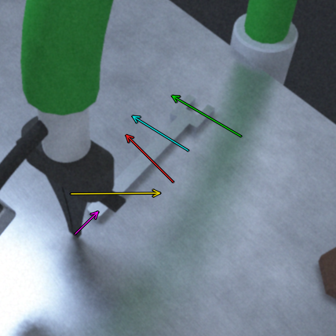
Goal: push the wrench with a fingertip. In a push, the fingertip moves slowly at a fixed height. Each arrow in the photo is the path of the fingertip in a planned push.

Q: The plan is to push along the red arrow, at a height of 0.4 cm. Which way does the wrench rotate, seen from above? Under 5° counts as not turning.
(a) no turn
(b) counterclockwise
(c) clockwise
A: c
